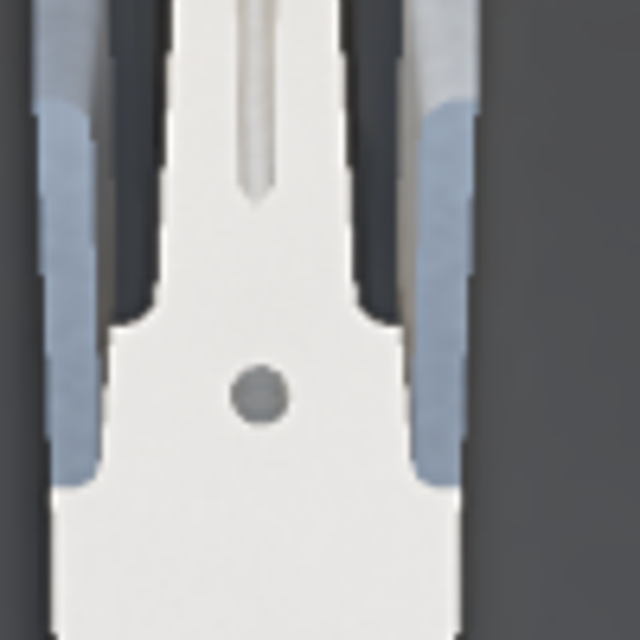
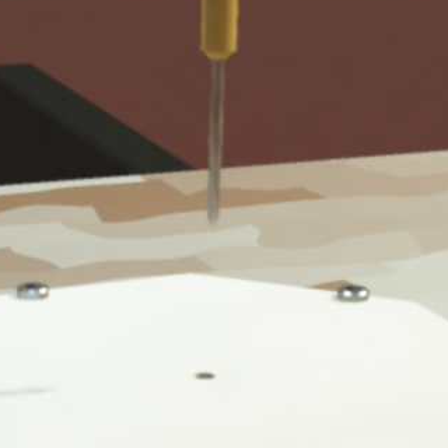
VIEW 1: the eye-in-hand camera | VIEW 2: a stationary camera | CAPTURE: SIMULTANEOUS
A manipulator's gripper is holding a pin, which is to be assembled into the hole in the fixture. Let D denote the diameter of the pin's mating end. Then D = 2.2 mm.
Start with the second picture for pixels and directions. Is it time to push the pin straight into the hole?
Yes. It's lined up and straight, so slide it straight in.
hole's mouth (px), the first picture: [260, 395]
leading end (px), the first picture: [256, 204]
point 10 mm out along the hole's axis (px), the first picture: [260, 335]
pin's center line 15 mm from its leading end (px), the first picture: [256, 82]
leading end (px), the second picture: [212, 232]
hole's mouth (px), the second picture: [204, 375]
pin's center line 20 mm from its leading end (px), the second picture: [216, 126]
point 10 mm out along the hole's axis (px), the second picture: [206, 324]
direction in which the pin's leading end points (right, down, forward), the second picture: [-0.05, 0.97, 0.23]
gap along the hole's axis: 27.7 mm
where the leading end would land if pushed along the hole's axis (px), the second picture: [208, 376]
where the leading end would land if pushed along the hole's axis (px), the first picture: [256, 385]

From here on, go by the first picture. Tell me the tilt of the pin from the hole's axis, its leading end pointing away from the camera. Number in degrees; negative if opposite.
0
